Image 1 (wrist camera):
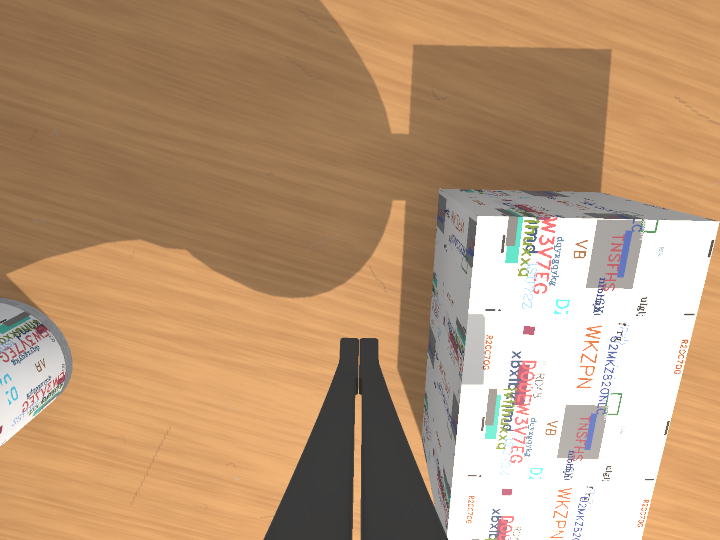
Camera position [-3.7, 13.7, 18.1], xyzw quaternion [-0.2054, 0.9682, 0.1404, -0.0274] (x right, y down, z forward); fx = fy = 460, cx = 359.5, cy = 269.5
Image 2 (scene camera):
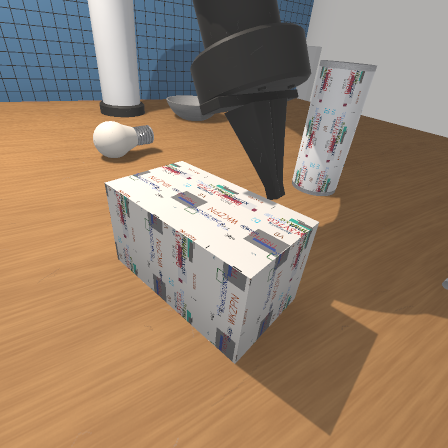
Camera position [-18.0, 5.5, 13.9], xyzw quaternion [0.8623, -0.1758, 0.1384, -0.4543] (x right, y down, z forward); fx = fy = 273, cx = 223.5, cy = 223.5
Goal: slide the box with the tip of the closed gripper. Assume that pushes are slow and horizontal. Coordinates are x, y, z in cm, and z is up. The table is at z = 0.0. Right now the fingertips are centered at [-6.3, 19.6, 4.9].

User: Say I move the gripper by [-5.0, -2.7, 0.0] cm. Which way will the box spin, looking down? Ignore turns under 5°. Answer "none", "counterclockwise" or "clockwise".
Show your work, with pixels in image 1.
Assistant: The push goes from [359, 346] to [539, 334].
In image 1, it goes mostly right.
The center of mass is at [529, 360]. Projected to the push's height, it's at [548, 386].
The push's line passes above the center of mass.
Pushing right, above the center of mass, turns it clockwise.
Answer: clockwise
